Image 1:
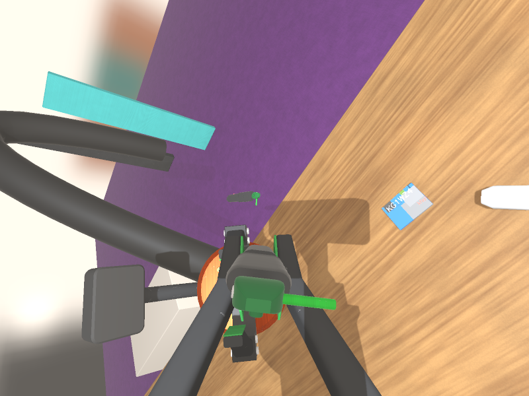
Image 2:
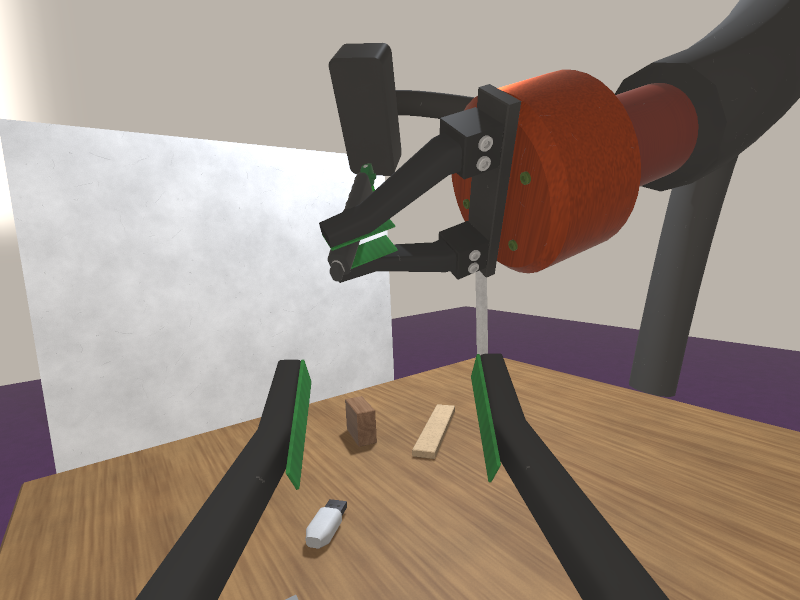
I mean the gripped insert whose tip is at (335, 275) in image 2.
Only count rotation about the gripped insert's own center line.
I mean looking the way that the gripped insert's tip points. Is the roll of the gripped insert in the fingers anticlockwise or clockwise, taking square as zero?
clockwise
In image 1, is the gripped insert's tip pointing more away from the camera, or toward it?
away
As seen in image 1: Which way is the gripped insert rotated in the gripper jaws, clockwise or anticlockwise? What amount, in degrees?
clockwise, 8°
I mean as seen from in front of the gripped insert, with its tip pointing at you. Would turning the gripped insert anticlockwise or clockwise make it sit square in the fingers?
clockwise
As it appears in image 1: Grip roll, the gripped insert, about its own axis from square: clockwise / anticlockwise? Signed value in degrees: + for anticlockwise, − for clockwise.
-8
